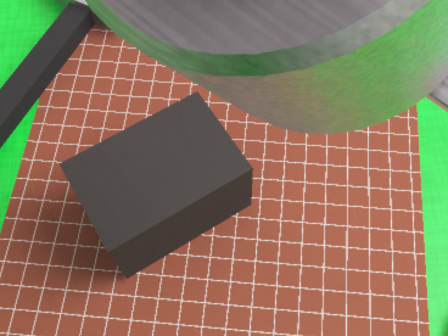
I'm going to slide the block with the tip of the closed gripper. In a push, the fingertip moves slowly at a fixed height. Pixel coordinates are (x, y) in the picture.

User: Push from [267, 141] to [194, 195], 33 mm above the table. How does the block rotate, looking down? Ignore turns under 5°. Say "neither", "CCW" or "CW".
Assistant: CW
